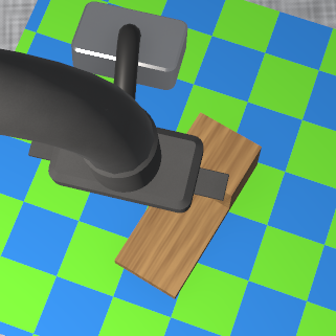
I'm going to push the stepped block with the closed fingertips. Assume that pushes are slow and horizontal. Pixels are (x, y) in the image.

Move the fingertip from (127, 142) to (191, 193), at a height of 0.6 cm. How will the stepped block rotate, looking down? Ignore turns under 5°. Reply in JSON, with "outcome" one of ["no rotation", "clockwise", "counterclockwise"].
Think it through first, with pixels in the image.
In the image, it goes mostly right.
The center of mass is at (202, 183).
The push's line passes below the center of mass.
Pushing right, below the center of mass, turns it counterclockwise.
Answer: {"outcome": "counterclockwise"}
